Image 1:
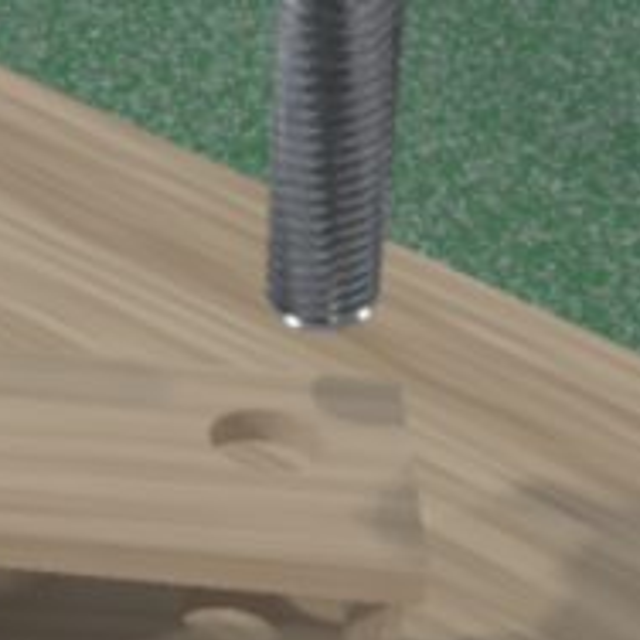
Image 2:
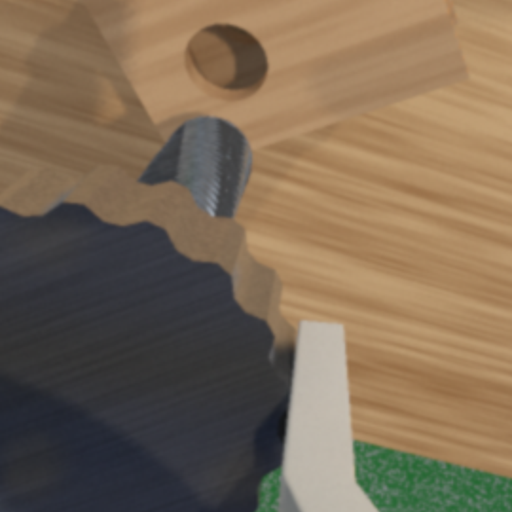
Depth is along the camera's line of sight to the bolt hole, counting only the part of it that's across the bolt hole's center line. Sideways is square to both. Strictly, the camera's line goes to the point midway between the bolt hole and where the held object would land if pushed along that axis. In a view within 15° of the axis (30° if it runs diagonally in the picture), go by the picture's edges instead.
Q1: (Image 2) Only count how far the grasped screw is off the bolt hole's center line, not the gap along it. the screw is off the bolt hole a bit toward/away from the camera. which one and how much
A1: away, 12.8 mm
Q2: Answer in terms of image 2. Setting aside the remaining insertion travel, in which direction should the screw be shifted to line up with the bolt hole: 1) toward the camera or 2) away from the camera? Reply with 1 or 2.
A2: 1
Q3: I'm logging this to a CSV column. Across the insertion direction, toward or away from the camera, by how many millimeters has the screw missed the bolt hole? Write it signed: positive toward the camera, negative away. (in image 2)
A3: -12.8
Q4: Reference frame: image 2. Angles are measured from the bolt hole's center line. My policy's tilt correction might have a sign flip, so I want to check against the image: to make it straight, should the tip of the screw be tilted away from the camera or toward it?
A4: The tip should be tilted toward the camera.
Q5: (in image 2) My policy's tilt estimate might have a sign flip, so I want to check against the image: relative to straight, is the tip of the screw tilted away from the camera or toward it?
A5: The tip is tilted away from the camera.
